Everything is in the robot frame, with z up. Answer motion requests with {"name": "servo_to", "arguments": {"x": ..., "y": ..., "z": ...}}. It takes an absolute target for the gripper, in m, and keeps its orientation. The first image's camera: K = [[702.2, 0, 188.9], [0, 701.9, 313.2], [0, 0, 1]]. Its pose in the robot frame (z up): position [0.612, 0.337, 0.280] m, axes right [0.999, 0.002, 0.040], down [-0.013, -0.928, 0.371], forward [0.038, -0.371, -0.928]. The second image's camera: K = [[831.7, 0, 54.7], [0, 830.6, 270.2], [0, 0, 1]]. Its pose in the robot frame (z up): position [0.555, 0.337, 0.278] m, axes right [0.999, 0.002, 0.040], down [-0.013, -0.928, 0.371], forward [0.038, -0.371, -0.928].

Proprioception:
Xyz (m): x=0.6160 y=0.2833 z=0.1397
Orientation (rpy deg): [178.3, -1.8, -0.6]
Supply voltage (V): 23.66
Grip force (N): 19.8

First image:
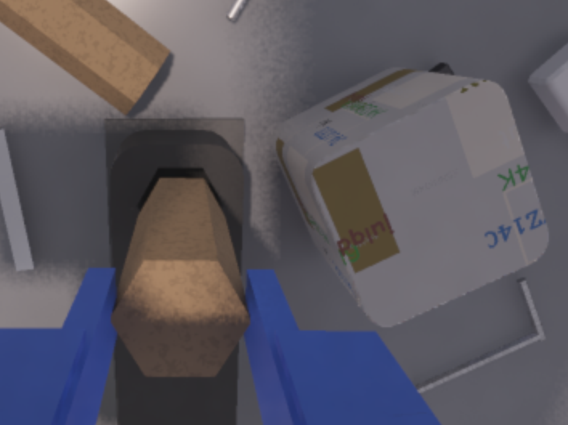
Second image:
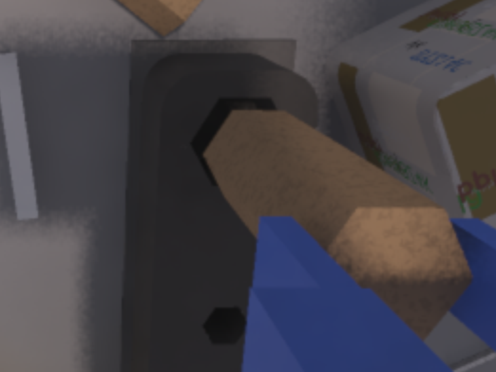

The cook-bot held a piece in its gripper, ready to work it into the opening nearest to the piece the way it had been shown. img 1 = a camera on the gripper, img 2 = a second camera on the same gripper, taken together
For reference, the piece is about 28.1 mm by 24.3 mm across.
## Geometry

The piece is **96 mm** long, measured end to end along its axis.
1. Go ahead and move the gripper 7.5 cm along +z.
{"name": "servo_to", "arguments": {"x": 0.6160, "y": 0.2833, "z": 0.2147}}
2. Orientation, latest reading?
[178.3, -1.8, -0.6]
